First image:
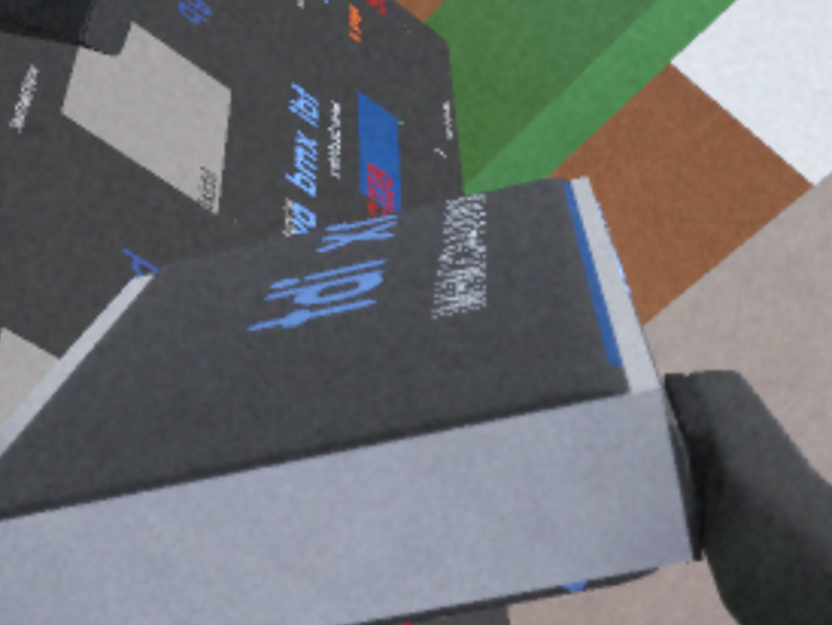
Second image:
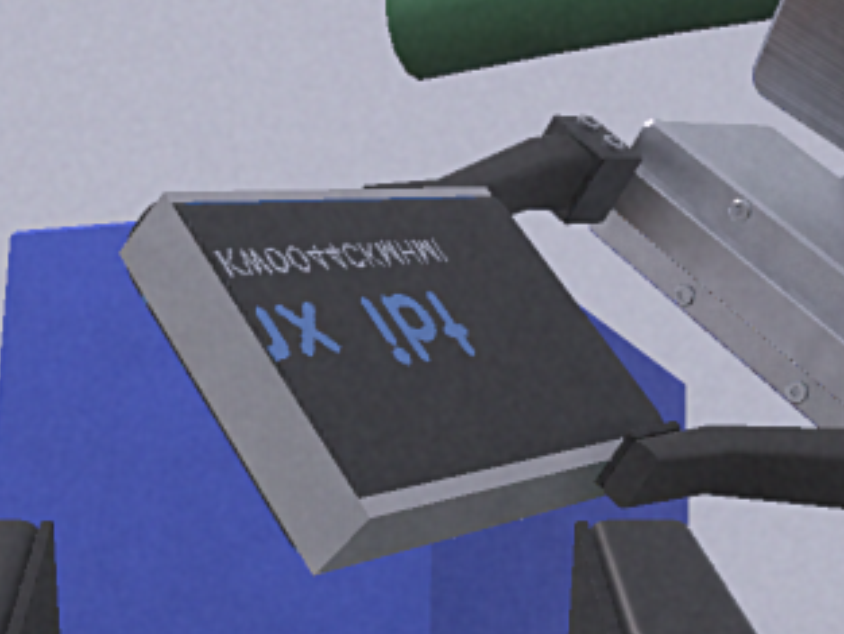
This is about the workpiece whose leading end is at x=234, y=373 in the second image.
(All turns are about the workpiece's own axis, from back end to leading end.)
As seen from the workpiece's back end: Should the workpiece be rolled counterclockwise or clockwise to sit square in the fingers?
clockwise
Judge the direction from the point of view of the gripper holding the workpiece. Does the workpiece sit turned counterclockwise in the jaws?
yes
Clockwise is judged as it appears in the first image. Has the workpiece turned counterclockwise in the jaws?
yes
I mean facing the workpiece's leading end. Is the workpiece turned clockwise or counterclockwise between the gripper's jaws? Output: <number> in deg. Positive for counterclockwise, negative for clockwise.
-12
